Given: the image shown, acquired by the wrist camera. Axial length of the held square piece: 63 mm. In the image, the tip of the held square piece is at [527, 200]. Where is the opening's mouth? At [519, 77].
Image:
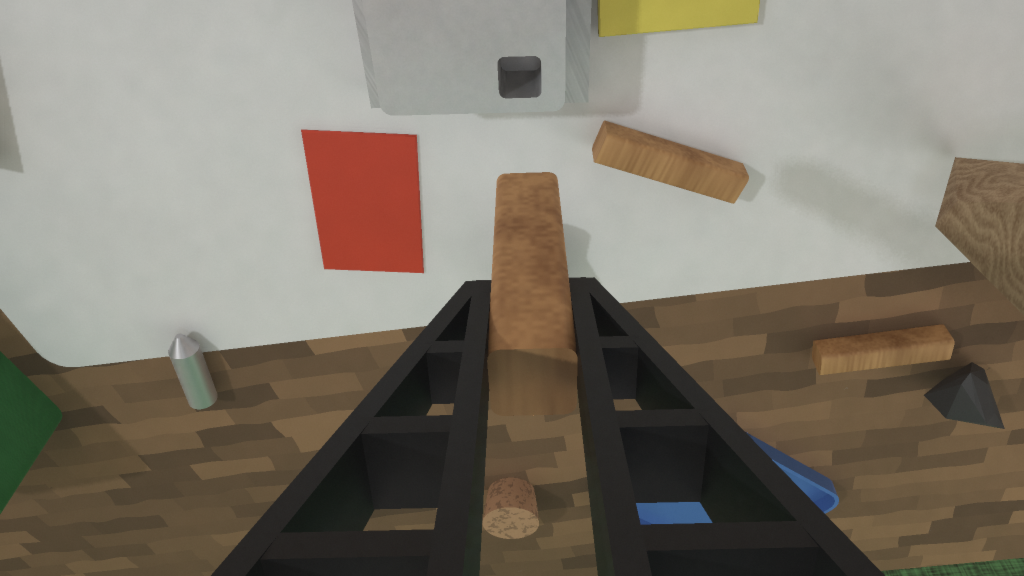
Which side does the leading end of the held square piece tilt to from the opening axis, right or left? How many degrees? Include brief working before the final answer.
Leading end at [527, 200]
50 mm back along its center line: [531, 332]
If it were straight, that would be at [527, 352]
The difference has a component of 3.3 px right
At about 5.66 px/mm, that's 3.3 / 5.66 = 0.6 mm
Its back end leans asin(0.6 / 50) = 1° that way, so its leading end points left
Answer: left, 1°

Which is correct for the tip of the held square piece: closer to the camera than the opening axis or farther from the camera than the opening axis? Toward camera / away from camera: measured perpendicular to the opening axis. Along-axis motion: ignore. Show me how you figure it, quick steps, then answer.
Leading end at [527, 200], opening at [519, 77]
Gap along the axis ≈ 89.3 mm
Pushed straight in, it lands at [527, 53]
Its miss has a component of 24.7 px closer to the camera
Scale that way ≈ 2.92 px/mm
Offset = 24.7 / 2.92 = 8.5 mm
Answer: closer

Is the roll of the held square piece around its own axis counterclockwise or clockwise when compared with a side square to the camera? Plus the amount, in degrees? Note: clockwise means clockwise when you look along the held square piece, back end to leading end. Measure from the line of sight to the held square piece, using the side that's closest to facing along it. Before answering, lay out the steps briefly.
Across its leading end, its midline runs from [497, 201] to [557, 199]
Square to the camera, that would run from [497, 201] to [557, 199]
So it's rolled about 0°
Answer: 0°

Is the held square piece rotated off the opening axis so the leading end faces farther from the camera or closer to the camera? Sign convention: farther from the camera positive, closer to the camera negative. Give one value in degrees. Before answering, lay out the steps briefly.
If it were straight, the held square piece would be seen about 33° from end-on
It's seen about 27° from end-on
Its back end leans 33 - 27 = 6° closer to the camera, so its leading end points farther from the camera
Answer: 6
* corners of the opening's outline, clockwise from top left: [496, 57], [541, 55], [541, 97], [499, 98]
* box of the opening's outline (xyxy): [496, 55, 541, 98]
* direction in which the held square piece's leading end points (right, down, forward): [0.00, -0.56, 0.83]
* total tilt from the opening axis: 6°
